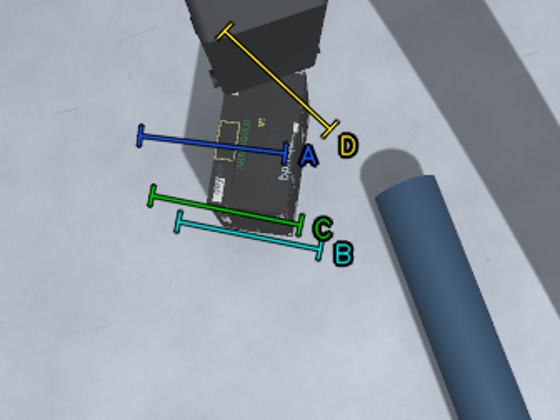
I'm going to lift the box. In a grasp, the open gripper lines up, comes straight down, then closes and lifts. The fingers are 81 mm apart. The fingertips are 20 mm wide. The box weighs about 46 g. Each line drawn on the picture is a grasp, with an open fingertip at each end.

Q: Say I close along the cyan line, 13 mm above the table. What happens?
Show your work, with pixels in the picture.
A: Open fingertips: (178, 221) and (320, 249)
Way in: clear.
The fingers overlap it by 48 mm from their tips.
Width at the pads: 39 mm
Once gripped, the pads press on it head-on.
Weight: about 46 g
Center of mass: (262, 154), 37 mm horizontally from the middle of where it's gripped
The pads can hold that.
Answer: It's held firmly, and lifts cleanly.
